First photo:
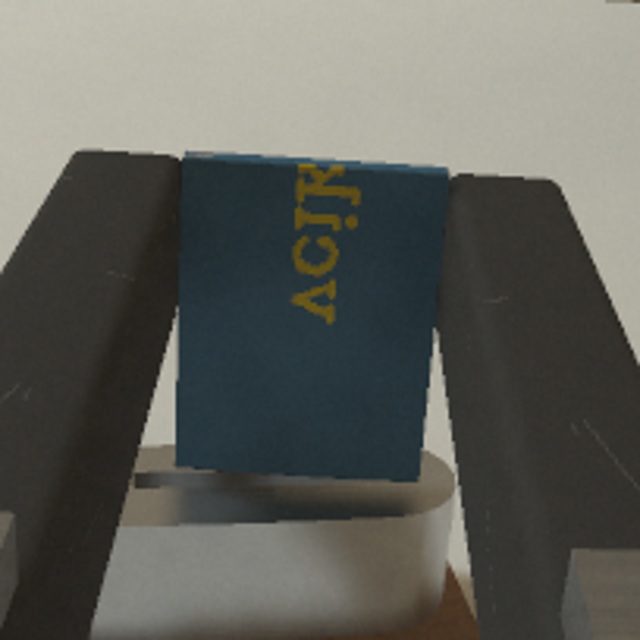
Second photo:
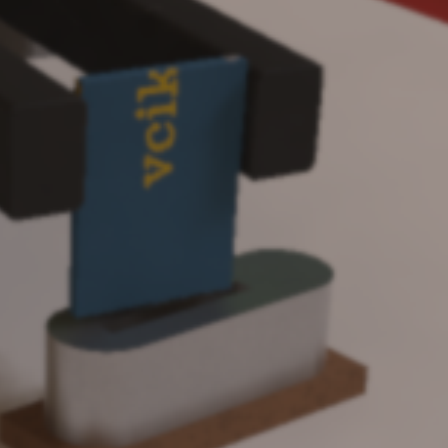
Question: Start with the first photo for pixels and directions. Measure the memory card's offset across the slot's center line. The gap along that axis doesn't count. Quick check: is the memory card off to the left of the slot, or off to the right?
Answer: It's off to the right.
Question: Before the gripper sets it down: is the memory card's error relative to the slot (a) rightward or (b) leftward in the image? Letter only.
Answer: a
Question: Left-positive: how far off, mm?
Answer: -3.7 mm
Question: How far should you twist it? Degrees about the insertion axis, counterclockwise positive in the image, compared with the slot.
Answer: +11
